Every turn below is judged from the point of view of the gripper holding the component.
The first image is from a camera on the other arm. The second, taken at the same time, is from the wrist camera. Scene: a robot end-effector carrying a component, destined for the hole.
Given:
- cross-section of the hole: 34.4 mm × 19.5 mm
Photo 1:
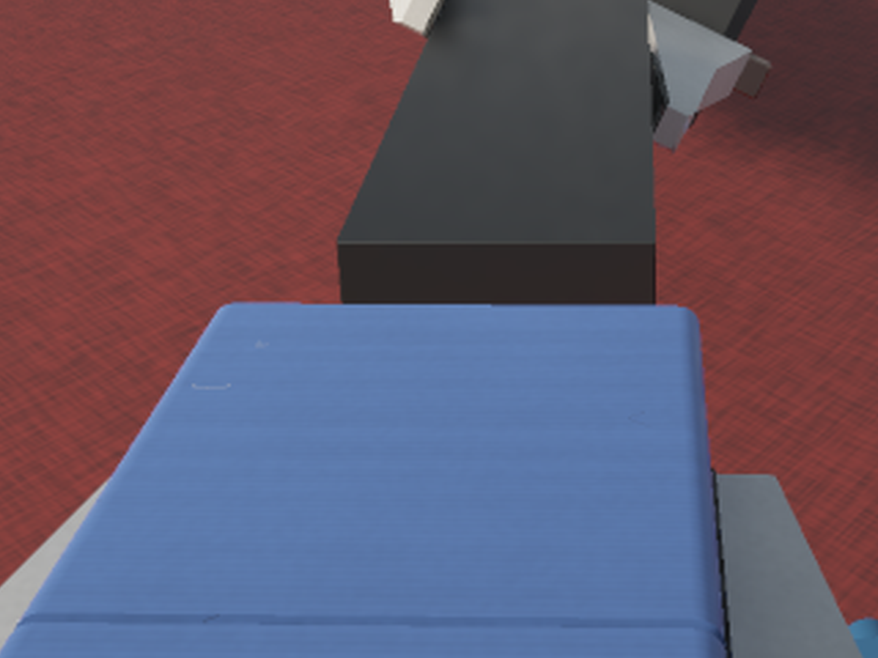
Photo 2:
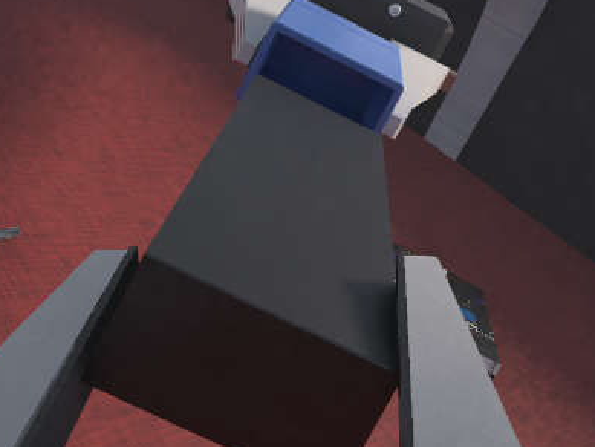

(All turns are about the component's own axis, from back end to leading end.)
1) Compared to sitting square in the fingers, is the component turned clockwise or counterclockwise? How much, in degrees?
Clockwise, 26°
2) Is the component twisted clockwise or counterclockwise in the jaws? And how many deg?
Clockwise, 26°
